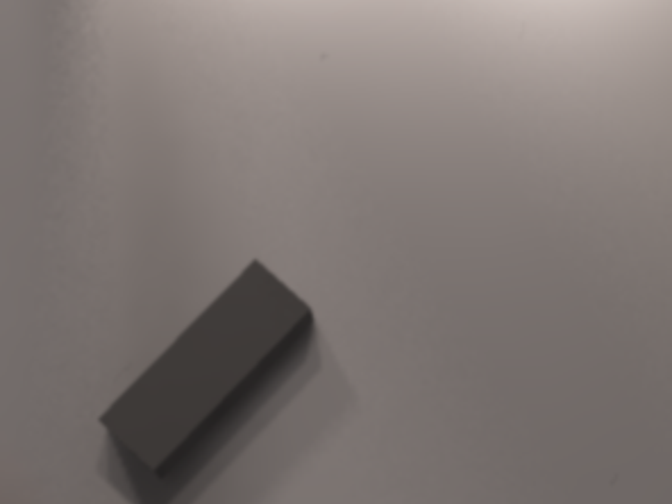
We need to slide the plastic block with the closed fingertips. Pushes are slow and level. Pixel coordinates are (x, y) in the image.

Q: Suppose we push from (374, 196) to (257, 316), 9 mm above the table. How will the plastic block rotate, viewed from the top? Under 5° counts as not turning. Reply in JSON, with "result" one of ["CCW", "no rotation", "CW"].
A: {"result": "no rotation"}
